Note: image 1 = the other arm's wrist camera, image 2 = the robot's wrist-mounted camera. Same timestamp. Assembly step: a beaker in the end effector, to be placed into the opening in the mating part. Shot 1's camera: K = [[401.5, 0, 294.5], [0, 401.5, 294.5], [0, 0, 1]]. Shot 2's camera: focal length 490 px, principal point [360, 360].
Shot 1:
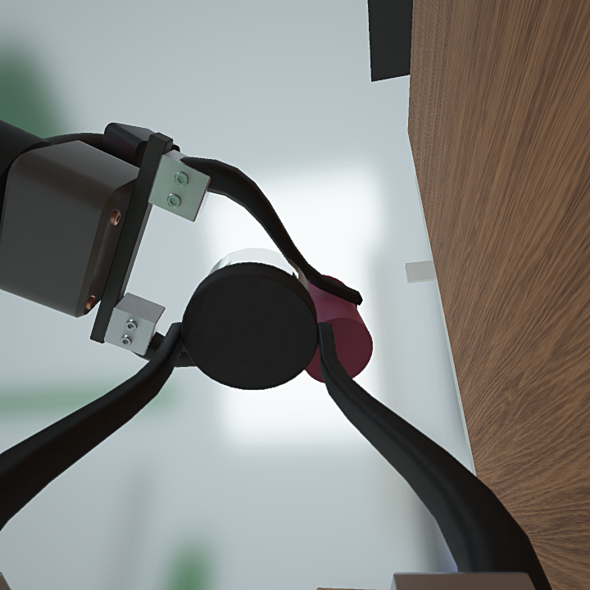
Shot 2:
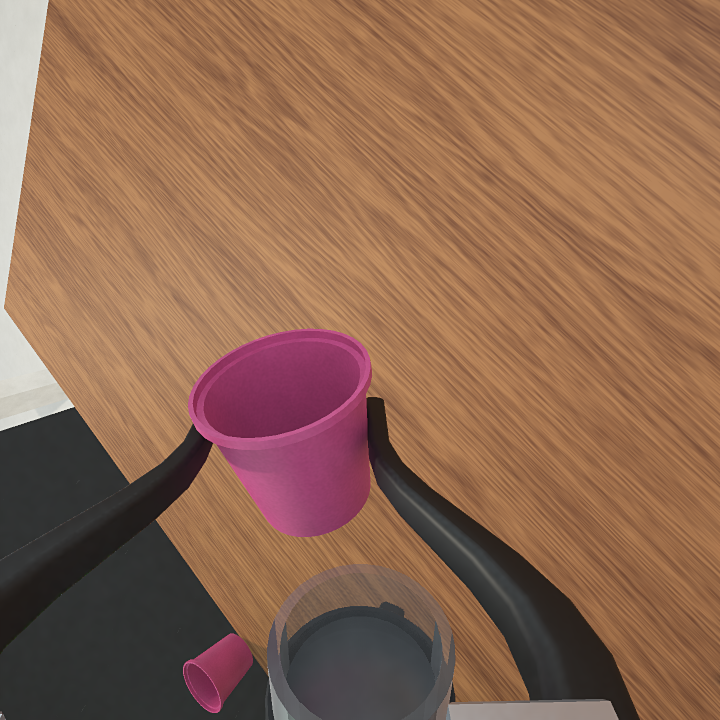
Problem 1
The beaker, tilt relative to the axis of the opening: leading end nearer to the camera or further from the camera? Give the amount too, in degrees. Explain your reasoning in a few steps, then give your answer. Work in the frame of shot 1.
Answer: Leading end at [337, 352]
30 mm back along its center line: [317, 319]
If it were straight, that would be at [331, 312]
The difference has a component of 6.3 px further from the camera
At about 2.01 px/mm, that's 6.3 / 2.01 = 3.1 mm
Its rear end leans asin(3.1 / 30) = 6° that way, so its leading end points nearer to the camera
Answer: Nearer, 6°

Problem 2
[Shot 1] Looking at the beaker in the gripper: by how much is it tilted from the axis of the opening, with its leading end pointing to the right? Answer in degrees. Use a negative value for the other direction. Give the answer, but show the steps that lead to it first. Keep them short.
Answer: Leading end at [337, 352]
30 mm back along its center line: [317, 319]
If it were straight, that would be at [331, 312]
The difference has a component of 13.5 px to the left
At about 2.31 px/mm, that's 13.5 / 2.31 = 5.8 mm
Its rear end leans asin(5.8 / 30) = 11° that way, so its leading end points to the right
Answer: 11

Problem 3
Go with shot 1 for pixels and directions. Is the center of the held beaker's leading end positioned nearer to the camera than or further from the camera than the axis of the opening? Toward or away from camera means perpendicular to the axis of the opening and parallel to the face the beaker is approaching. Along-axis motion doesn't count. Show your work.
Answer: Shot 1: leading end at [337, 352], opening at [257, 297]
Shot 2: leading end at [316, 489], opening at [361, 639]
Let g be the gap along the axis, d the offset away from shot 1's camera, and s the offset to the right in shot 1
s ≈ 27.4 mm
In shot 1 it looks -14.2 mm out along the axis: 0.46 g - 0.86 d + 0.2 s = -14.2
In shot 2 it looks 32.0 mm out along the axis: 0.56 g + 0.34 d + 0.75 s = 32.0
Solving: g = 4.9 mm, d = 25.5 mm
Answer: Further
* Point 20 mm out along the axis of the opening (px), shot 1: [261, 273]
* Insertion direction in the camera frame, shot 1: [0.00, 0.45, -0.89]
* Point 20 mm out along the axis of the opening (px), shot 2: [362, 562]
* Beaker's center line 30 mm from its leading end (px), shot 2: [285, 394]
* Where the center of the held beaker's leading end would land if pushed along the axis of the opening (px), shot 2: [316, 504]
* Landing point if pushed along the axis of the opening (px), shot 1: [338, 359]
